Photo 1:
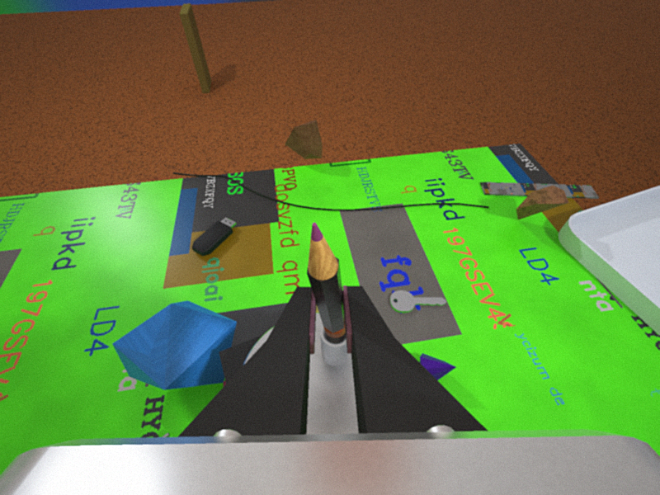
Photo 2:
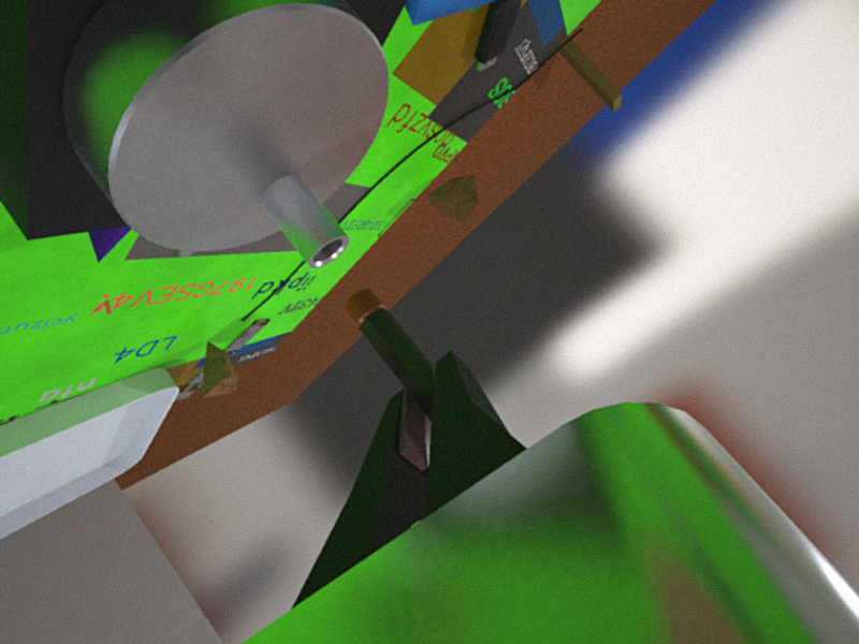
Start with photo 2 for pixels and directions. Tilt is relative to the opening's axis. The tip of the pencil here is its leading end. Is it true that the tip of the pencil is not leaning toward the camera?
Yes
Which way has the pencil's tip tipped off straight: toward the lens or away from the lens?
Away from the lens, by 11°.
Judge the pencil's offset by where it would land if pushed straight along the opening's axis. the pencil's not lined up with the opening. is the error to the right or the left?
to the left
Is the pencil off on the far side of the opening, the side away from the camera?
No
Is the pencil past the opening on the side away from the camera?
No
